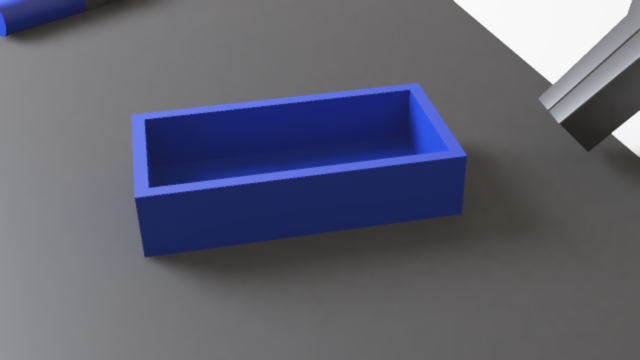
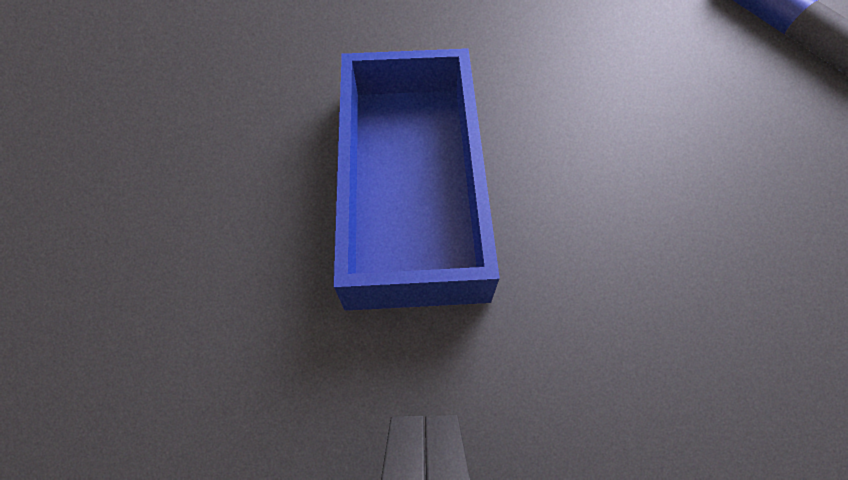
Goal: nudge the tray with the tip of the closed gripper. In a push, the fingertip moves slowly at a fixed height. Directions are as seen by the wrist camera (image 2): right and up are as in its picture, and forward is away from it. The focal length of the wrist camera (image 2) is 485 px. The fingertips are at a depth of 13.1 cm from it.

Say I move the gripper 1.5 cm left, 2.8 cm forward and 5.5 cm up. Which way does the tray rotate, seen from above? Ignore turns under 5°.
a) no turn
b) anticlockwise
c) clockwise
c

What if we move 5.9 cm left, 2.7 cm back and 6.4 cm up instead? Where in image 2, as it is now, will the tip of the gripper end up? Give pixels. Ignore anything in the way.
(149, 199)
